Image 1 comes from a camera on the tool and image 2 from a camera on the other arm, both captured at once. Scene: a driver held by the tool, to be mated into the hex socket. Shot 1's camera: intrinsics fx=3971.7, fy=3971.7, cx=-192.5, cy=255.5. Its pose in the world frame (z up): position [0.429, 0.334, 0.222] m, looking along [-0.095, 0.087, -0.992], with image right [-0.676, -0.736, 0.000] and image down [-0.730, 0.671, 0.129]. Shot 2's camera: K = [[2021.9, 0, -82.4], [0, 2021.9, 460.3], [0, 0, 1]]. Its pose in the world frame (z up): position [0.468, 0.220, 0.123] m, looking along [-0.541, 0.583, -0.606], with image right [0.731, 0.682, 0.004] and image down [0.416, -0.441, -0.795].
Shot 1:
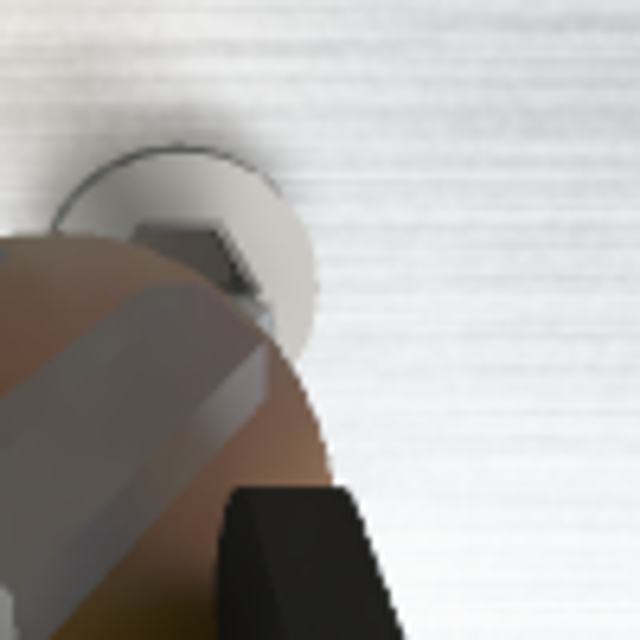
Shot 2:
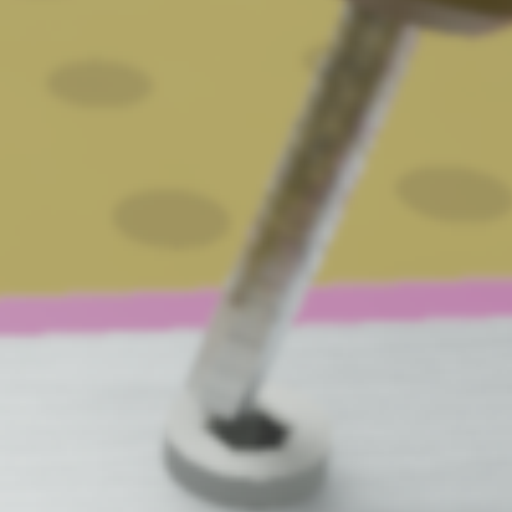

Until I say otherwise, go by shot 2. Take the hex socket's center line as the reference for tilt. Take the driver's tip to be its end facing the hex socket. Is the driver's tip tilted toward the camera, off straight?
Yes.
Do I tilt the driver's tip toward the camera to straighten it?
No.
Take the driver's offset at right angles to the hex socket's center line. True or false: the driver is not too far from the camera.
False
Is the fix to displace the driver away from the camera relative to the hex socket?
No
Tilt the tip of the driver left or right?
Right
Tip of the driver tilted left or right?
Left
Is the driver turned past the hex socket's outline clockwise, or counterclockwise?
clockwise
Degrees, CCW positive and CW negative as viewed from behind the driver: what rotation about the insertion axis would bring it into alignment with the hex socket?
18.6°
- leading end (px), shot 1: (227, 343)
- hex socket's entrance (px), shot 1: (180, 290)
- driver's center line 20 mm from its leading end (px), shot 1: (155, 412)
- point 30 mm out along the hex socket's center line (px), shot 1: (245, 385)
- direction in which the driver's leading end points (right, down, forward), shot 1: [0.27, -0.14, 0.95]
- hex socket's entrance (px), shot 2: (248, 426)
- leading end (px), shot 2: (216, 401)
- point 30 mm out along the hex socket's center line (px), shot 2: (290, 103)
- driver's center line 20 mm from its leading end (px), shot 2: (304, 198)
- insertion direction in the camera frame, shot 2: [0.00, 0.80, 0.61]
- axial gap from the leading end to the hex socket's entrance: 1 mm
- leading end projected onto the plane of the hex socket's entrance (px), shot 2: (215, 409)
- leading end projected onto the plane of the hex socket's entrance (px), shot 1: (225, 340)
